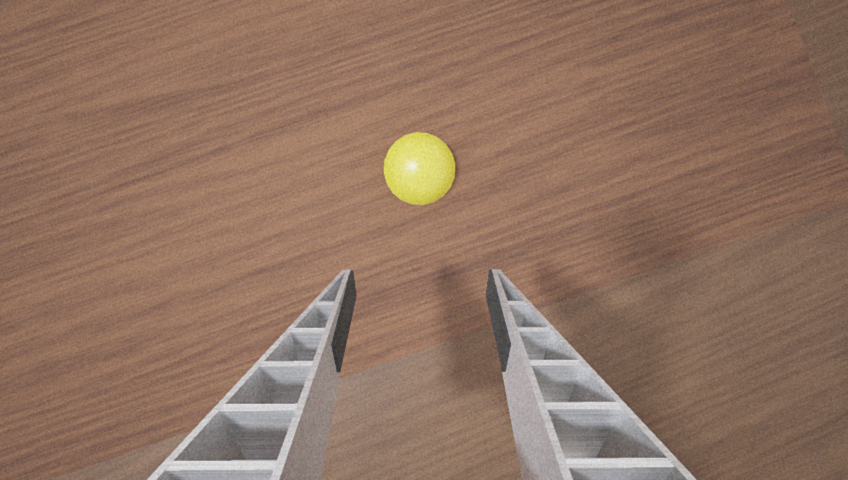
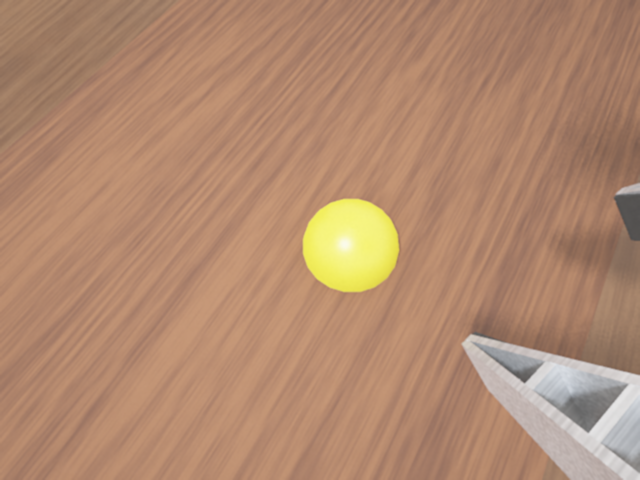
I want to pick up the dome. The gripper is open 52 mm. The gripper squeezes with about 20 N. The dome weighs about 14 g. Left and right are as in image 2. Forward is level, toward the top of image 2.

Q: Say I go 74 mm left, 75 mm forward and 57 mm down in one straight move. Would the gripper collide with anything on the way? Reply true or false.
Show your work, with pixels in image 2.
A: Path of the gripper's tip: [559, 281] to [280, 163]
Height above the table: 86 mm to 29 mm
Nothing is in the way.
Answer: false
